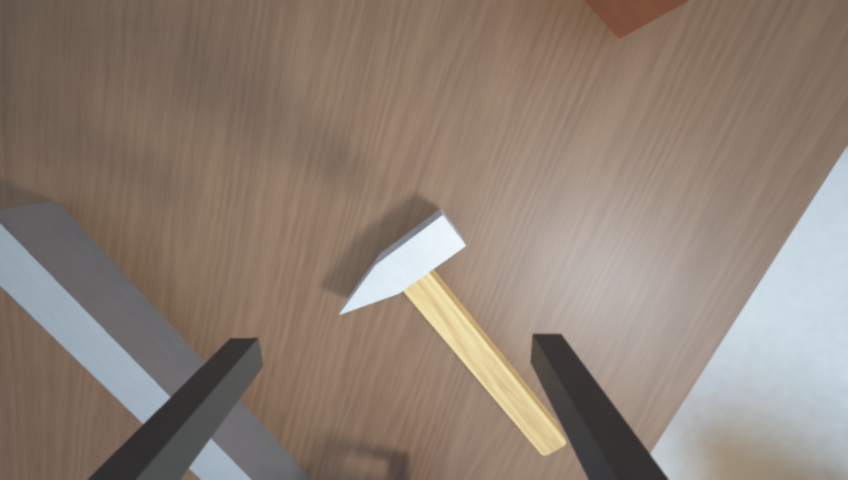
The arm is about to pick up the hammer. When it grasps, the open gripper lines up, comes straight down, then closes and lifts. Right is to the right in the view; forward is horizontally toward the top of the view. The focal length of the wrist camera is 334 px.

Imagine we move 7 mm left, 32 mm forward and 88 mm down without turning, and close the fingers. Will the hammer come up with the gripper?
No.

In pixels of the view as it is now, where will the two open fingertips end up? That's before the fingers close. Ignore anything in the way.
(315, 208) and (473, 205)

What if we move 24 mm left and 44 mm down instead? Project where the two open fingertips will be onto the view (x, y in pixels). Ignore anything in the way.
(255, 293) and (447, 290)

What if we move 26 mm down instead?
(293, 311) and (509, 308)

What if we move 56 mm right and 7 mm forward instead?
(431, 330) and (701, 326)

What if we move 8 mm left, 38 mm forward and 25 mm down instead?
(260, 222) and (497, 219)

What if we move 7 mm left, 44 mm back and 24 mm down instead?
(285, 404) and (487, 401)

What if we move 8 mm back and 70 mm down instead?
(325, 287) and (488, 284)
